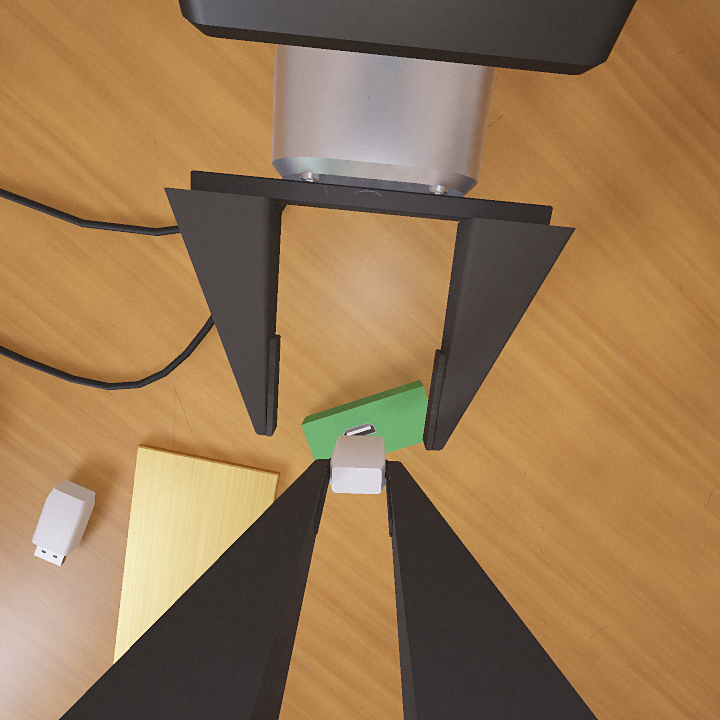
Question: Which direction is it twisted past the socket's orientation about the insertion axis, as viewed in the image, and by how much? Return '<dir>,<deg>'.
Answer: clockwise,20
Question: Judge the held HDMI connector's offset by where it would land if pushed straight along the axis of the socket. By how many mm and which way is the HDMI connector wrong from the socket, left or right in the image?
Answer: 1.7 mm right
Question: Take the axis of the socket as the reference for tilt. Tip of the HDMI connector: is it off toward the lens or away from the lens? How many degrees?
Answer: Away from the lens, 3°
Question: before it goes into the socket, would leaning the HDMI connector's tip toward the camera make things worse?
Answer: no
